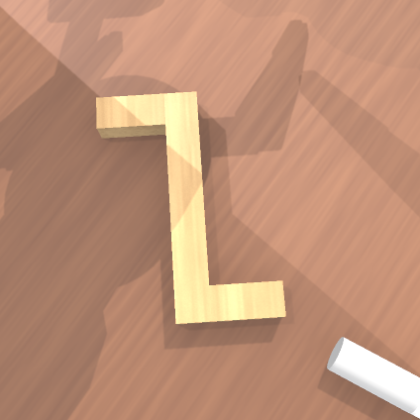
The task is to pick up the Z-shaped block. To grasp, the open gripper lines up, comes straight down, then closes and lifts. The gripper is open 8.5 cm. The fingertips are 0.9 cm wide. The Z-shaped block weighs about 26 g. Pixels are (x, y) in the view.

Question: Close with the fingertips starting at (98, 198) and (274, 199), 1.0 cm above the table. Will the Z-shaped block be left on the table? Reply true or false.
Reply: false
